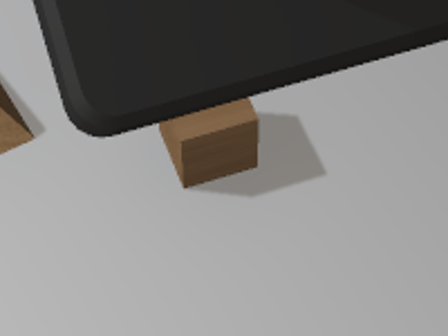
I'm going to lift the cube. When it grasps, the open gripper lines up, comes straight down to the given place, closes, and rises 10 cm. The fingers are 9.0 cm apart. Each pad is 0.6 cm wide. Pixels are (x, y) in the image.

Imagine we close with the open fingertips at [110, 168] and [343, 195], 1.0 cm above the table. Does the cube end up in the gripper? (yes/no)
no
